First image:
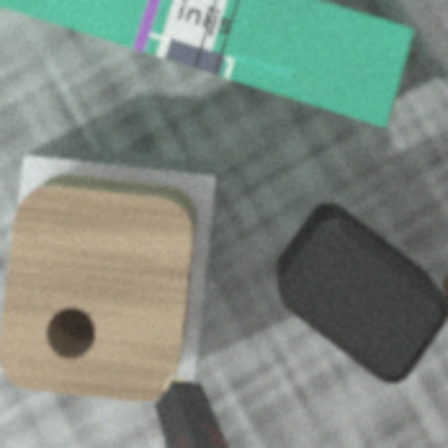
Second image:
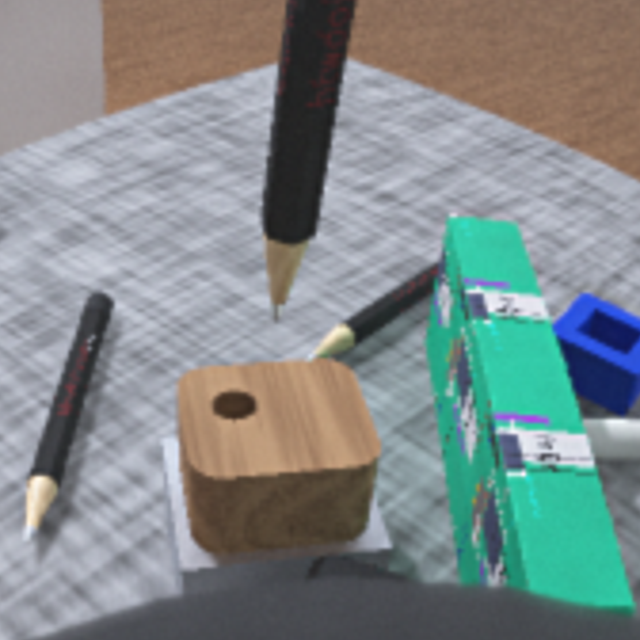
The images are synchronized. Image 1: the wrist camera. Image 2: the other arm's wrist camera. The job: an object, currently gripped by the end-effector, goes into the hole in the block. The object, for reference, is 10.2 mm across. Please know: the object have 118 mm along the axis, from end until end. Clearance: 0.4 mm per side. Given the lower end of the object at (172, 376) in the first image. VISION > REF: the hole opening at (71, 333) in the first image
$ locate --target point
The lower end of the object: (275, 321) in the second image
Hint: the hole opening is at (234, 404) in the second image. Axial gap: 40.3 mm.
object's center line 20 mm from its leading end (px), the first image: (182, 404)
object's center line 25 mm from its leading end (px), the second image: (289, 216)
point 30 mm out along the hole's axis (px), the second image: (237, 297)
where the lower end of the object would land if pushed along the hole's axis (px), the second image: (266, 474)
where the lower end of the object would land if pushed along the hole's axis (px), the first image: (183, 329)
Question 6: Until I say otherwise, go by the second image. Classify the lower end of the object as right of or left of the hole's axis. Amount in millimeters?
7.8 mm right
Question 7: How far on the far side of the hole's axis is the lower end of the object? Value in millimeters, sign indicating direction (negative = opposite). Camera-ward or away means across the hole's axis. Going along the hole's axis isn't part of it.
-23.4
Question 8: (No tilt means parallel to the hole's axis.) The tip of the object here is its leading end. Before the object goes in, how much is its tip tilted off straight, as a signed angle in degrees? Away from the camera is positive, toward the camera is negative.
+8°
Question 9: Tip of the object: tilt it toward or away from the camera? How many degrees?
Toward, 8°
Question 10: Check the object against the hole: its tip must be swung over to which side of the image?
Right
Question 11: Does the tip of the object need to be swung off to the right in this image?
Yes.
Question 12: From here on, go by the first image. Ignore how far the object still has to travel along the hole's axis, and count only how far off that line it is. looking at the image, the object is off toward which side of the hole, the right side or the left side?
the right side
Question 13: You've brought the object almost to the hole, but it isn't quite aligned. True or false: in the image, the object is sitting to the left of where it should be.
False
